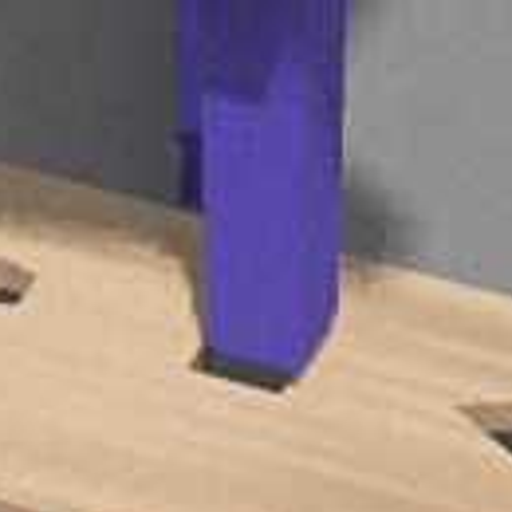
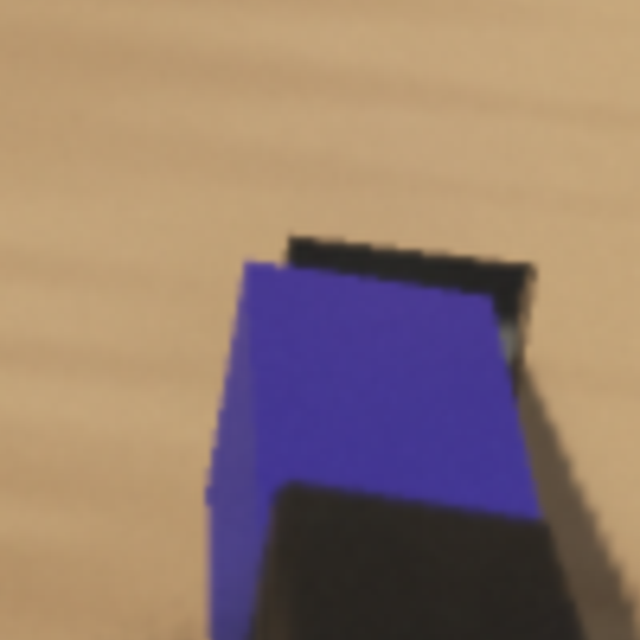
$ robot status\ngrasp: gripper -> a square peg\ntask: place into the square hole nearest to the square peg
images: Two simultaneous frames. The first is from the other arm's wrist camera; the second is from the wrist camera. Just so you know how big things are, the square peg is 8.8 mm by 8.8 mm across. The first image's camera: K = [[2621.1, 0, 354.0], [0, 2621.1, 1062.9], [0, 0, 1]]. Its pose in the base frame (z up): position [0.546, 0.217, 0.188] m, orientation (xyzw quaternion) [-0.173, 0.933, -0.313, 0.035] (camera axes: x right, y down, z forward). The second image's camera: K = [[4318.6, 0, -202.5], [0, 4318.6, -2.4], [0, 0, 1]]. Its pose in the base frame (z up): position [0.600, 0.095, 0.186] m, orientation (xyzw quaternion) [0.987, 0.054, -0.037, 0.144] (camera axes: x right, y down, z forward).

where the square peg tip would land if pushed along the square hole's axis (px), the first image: (272, 356)
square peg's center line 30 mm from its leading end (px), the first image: (274, 22)
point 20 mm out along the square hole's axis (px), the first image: (254, 155)
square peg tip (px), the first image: (272, 329)
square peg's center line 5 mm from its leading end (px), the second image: (353, 442)
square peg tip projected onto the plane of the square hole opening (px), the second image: (344, 364)
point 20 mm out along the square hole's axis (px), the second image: (423, 592)
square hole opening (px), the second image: (396, 366)
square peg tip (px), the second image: (347, 393)
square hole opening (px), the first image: (251, 352)
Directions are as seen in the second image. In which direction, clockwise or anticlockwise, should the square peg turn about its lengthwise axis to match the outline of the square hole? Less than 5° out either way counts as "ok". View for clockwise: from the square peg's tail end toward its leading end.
ok
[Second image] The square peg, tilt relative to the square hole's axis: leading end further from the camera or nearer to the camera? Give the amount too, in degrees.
further, 2°
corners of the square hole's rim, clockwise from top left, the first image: (223, 310), (317, 335), (280, 395), (185, 369)
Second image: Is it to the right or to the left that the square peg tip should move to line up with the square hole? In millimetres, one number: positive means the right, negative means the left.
1.8
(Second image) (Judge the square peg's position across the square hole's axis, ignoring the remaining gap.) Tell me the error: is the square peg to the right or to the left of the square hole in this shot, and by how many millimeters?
To the left, 1.8 millimeters
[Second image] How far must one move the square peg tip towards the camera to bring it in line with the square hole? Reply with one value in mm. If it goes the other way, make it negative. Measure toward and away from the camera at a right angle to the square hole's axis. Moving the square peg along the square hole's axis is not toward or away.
-0.3
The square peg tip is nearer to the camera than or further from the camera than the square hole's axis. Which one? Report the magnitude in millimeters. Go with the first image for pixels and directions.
nearer, 0.5 mm
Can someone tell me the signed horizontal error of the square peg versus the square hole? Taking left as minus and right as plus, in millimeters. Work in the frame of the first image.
+1.8 mm
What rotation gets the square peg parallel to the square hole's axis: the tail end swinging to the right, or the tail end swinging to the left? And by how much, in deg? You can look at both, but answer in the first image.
right, 1°
